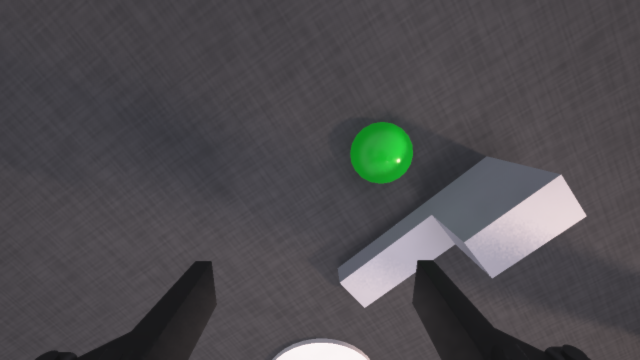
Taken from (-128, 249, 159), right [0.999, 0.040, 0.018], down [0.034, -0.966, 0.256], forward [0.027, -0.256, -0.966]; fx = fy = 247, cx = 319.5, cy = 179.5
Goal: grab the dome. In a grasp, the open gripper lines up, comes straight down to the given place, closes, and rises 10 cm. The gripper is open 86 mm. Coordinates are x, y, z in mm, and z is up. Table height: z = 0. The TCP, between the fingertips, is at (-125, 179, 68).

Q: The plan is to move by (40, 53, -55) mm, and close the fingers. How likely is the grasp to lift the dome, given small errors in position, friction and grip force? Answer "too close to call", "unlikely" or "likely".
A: too close to call
